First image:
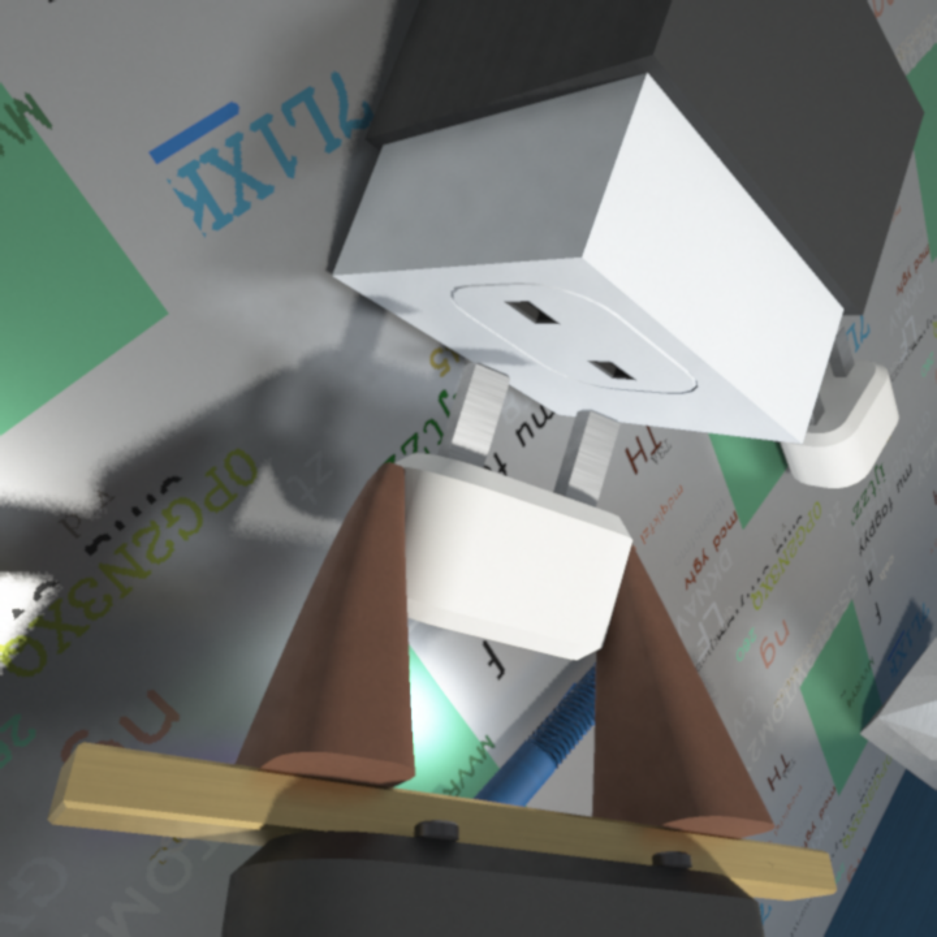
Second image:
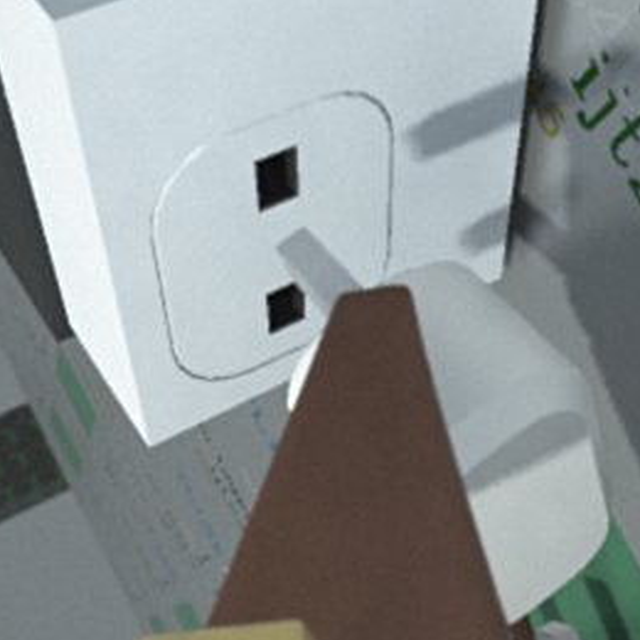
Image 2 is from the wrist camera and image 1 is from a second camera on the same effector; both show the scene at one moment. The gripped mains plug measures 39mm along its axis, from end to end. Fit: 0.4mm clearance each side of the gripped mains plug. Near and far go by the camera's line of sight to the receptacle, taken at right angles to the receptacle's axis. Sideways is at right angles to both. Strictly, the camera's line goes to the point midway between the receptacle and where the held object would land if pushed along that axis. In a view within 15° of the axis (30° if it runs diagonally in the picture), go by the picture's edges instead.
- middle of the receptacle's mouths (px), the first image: x=574, y=343
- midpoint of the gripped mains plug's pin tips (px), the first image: x=546, y=392
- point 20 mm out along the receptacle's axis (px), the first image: x=534, y=456
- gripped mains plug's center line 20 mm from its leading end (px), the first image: x=510, y=510
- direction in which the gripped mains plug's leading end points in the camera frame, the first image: [0.29, -0.95, 0.08]
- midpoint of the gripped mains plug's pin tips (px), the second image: x=324, y=306
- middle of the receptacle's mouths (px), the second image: x=282, y=246
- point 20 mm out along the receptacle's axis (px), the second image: x=369, y=349
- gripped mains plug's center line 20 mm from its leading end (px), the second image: x=418, y=410
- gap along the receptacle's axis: 9.8 mm
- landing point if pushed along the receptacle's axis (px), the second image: x=284, y=258
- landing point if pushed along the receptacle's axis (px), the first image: x=565, y=337
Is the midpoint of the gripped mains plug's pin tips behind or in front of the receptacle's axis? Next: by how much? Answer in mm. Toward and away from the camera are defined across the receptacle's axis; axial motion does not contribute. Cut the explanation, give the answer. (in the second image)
2.0 mm behind
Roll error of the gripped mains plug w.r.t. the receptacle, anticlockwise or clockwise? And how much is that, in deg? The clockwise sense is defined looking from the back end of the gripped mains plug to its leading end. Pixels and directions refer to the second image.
16° anticlockwise
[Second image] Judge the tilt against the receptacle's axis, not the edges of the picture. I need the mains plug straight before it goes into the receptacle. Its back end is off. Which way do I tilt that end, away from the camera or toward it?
Away from the camera.
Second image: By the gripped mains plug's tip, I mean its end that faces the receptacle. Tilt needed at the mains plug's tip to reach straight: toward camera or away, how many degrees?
Toward, 3°
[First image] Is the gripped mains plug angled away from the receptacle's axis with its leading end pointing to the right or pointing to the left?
left
